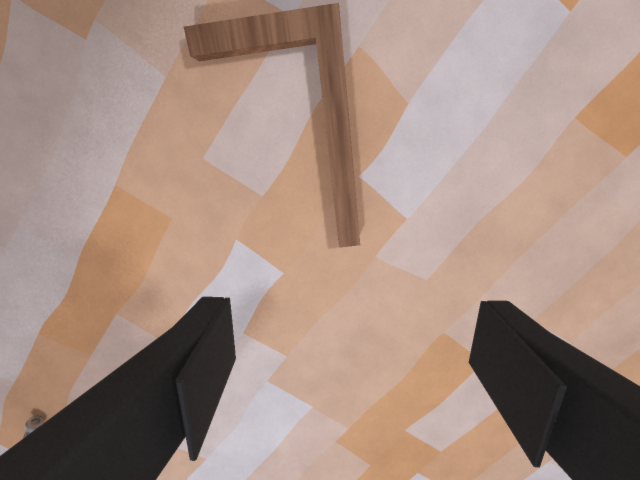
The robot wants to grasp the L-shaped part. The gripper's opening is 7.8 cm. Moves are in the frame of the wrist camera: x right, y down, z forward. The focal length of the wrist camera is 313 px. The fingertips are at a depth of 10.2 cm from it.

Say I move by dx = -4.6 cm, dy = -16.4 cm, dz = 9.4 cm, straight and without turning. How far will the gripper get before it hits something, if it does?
All the way

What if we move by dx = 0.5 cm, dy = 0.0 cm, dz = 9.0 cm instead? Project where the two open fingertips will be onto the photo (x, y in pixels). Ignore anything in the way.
(282, 287) and (410, 288)

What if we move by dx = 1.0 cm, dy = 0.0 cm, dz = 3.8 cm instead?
(280, 304) and (454, 307)
